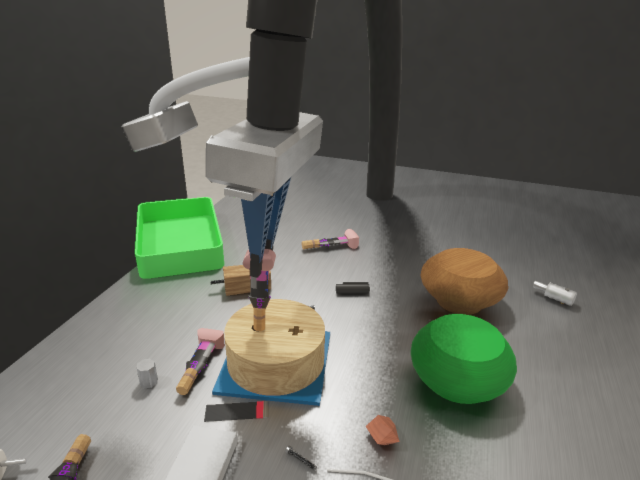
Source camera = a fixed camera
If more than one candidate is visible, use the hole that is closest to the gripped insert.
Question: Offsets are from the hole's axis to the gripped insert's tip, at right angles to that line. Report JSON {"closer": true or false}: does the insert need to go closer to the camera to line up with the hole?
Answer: {"closer": false}
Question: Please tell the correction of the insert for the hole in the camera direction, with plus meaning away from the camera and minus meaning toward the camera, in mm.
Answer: +3 mm
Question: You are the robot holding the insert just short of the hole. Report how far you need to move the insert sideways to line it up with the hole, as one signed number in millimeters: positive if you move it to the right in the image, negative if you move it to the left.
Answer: -2 mm
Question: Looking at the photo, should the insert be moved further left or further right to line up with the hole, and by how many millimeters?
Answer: Further left, 2 mm
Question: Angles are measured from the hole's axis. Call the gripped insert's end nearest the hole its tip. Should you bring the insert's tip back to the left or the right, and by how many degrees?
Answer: The right, 2.3°
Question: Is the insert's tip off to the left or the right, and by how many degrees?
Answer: The left, 2.3°
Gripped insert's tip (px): [259, 328]
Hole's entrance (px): [257, 327]
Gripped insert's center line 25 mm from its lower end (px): [259, 306]
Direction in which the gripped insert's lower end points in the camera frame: [-0.05, 0.91, 0.41]
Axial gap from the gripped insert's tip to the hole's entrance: 1 mm
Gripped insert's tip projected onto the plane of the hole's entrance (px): [259, 329]
